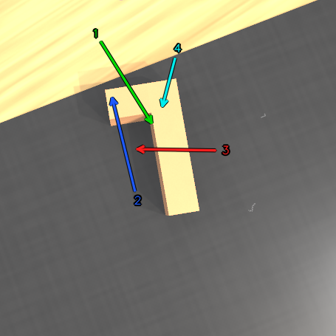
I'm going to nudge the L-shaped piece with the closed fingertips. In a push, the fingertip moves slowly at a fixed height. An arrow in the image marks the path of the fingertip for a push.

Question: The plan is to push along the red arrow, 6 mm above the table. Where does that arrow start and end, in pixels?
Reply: From (215, 150) to (137, 149)

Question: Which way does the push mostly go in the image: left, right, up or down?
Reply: left

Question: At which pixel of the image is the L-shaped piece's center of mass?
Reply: (160, 138)

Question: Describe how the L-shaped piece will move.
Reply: It slides, and turns clockwise by about 35° (seen from above).
